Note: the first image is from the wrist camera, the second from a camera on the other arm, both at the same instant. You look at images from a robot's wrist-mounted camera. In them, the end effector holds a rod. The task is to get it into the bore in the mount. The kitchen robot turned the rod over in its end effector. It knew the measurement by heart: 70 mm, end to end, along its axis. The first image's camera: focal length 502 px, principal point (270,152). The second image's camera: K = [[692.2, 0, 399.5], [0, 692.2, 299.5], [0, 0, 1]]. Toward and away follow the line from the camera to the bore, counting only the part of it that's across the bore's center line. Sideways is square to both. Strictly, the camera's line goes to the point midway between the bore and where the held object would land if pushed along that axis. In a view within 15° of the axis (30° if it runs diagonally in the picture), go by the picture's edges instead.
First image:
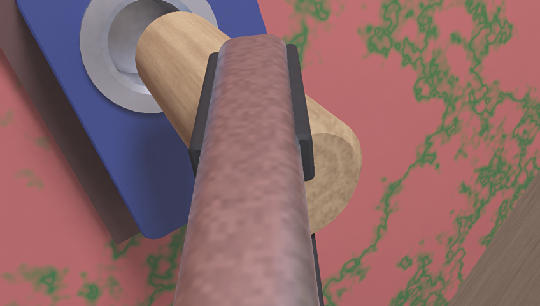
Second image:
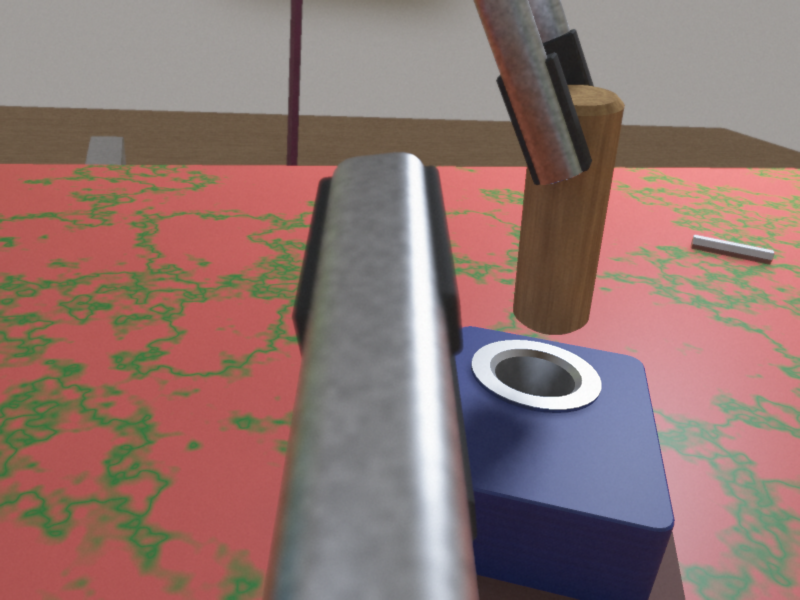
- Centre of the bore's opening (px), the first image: (154,44)
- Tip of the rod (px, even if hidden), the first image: (178,54)
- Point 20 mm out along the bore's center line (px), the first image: (174,55)
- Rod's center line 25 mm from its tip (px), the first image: (210,88)
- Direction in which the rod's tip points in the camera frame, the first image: [-0.44, -0.46, 0.78]
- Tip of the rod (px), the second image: (550,317)
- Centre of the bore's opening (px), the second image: (535,371)
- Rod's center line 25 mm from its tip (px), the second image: (559,246)
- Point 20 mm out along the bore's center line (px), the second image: (547,317)
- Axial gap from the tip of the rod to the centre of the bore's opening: 20.2 mm
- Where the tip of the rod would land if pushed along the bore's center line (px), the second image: (538,372)
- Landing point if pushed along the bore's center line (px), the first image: (156,44)
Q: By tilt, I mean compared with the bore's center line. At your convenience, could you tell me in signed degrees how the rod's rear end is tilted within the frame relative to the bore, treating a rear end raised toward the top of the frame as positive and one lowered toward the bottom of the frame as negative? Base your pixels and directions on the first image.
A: -8°
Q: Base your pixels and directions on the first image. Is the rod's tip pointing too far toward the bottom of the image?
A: No
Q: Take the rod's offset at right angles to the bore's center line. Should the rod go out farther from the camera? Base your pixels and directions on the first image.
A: No
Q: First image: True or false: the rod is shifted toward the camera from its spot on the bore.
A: False
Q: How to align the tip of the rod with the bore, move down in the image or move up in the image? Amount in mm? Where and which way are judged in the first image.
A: 0.6 mm down
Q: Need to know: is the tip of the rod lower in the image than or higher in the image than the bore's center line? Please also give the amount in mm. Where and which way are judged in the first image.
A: 0.6 mm higher
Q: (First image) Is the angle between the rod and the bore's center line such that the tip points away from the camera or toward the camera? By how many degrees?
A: 3° toward
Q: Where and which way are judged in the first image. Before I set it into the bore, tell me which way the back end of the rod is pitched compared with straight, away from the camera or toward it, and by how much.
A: Away from the camera by 3°
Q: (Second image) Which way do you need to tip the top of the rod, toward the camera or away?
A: away
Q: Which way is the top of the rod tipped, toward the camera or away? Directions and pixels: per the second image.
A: toward
